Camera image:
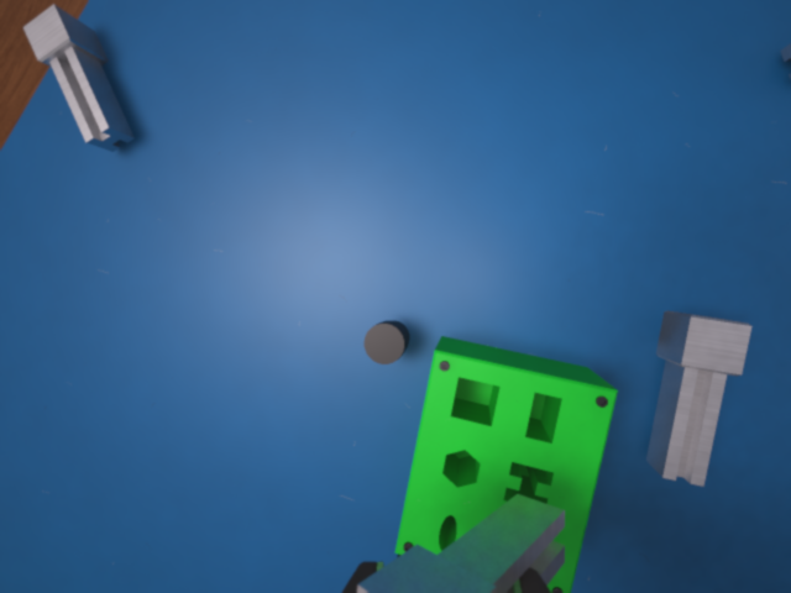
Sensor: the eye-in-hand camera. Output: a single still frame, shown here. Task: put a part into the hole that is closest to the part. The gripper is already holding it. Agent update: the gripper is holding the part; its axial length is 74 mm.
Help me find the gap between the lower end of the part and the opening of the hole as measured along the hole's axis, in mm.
28.1
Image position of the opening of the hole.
x=528, y=486
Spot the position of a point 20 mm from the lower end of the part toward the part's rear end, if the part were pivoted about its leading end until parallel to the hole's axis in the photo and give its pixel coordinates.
x=552, y=569
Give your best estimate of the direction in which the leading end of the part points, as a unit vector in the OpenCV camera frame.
[0.67, 0.04, 0.74]
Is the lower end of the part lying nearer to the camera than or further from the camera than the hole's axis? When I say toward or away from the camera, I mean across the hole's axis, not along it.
nearer
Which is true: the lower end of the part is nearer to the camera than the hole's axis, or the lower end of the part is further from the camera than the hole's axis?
nearer
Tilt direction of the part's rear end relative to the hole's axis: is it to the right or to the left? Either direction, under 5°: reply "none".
left
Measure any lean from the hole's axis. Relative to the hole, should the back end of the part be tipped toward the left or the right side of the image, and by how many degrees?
Toward the right side, 29.7 degrees
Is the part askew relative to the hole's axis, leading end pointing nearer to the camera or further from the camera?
further
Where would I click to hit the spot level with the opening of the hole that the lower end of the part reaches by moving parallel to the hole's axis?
x=528, y=483
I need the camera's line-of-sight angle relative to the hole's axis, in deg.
28.8
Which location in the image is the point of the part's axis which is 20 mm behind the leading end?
x=513, y=553
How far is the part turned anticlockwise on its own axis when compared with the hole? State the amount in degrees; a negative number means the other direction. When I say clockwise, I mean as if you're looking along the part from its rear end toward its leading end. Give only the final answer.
12.5
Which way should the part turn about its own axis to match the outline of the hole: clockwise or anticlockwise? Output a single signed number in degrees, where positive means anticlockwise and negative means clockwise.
-12.5
